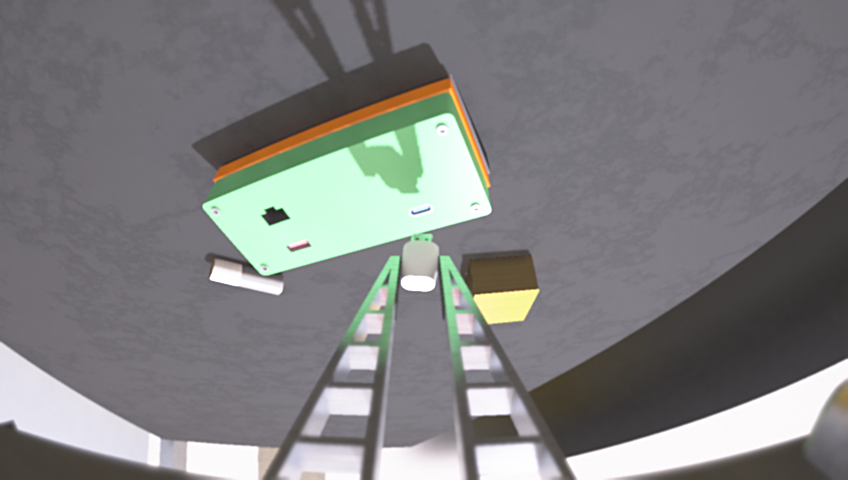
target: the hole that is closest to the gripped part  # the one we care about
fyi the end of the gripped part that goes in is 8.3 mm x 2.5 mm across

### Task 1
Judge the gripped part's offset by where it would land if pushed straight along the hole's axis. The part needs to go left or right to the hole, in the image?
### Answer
Left

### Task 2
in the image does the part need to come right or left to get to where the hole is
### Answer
left

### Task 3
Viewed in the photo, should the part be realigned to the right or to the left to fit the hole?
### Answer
Left

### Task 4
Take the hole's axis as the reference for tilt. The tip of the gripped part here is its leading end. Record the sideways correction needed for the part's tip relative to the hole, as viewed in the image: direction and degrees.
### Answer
Left, 3°

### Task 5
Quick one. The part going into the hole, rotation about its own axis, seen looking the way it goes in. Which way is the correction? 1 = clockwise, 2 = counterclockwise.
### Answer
2

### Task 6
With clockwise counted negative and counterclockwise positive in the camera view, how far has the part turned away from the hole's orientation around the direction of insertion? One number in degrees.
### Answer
-22°

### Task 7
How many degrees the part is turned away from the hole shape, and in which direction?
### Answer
22° clockwise
